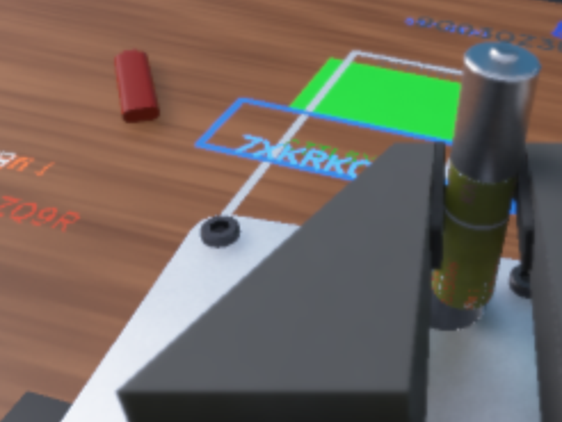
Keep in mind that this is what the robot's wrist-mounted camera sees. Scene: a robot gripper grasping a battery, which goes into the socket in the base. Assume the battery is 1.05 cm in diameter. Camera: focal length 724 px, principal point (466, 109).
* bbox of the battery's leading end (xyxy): [433, 265, 492, 310]

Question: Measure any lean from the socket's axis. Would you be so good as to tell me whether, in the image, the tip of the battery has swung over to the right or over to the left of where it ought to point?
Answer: It has swung 2° over to the left.
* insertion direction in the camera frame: [-0.09, 0.84, 0.53]

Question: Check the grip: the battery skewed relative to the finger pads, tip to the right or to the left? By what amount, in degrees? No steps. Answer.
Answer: 7° left
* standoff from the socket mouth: 2.7 mm
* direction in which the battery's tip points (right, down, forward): [-0.13, 0.84, 0.53]
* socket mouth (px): (446, 299)
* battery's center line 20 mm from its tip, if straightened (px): (474, 194)
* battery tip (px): (462, 286)
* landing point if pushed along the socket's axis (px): (461, 298)
